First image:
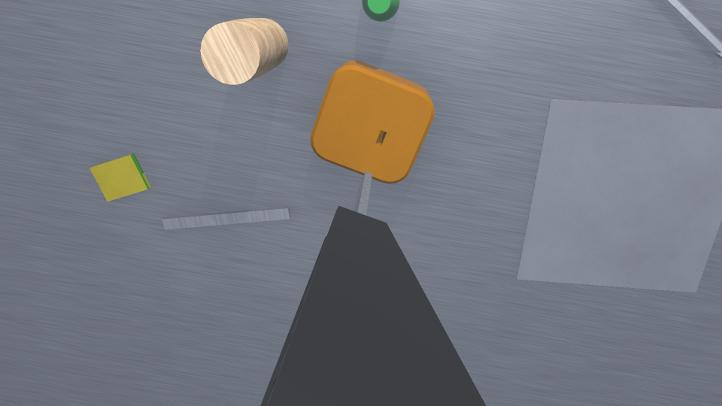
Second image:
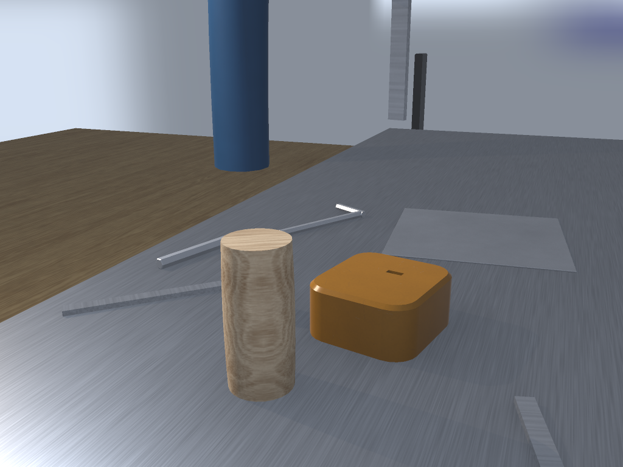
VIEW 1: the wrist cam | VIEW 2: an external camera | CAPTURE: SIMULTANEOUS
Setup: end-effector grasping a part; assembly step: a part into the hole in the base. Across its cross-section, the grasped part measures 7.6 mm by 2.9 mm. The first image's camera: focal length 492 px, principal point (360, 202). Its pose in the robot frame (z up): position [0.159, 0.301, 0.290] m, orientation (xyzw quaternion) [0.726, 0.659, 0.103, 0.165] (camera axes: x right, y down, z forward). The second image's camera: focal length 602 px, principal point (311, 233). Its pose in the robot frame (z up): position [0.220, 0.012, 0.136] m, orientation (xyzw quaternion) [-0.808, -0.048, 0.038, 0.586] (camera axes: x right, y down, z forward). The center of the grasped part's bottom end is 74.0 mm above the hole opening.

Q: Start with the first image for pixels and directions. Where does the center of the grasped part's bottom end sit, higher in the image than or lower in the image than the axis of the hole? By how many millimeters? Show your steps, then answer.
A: Tip at (365, 180), hole at (381, 138)
Gap along the axis ≈ 74.0 mm
Pushed straight in, it lands at (373, 135)
Its miss has a component of 2.6 px up in the image
Scale that way ≈ 1.79 px/mm
Offset = 2.6 / 1.79 = 1.5 mm
=> 1.5 mm higher

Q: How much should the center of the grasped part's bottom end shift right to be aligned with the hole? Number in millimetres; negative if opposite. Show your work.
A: Tip at (365, 180), hole at (381, 138)
Gap along the axis ≈ 74.0 mm
Pushed straight in, it lands at (373, 135)
Its miss has a component of 7.6 px left
Scale that way ≈ 1.83 px/mm
Offset = 7.6 / 1.83 = 4.2 mm
=> 4.2

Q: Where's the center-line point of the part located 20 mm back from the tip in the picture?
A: (362, 198)

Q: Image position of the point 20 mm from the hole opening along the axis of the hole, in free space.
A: (379, 148)

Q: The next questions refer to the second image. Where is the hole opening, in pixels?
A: (395, 272)

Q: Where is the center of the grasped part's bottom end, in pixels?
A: (397, 119)

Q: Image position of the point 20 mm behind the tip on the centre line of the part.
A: (398, 72)

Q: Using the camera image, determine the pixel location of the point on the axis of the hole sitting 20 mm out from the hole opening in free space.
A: (396, 233)

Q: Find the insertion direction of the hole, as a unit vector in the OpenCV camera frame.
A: [0.01, 0.95, 0.31]

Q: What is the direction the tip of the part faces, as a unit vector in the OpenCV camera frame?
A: [0.01, 0.95, 0.31]

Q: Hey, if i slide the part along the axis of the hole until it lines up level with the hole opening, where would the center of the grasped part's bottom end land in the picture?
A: (391, 275)
